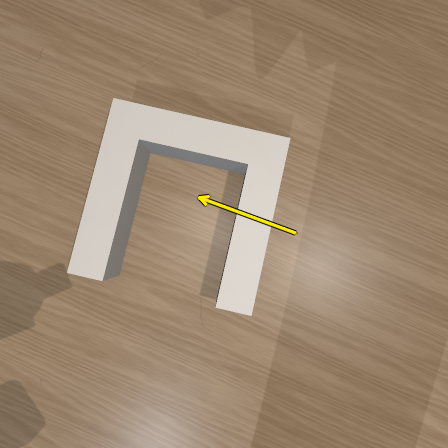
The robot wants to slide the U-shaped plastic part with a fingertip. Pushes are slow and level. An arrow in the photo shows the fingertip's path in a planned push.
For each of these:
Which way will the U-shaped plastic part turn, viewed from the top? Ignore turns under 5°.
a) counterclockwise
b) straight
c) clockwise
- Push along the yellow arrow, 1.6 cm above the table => b
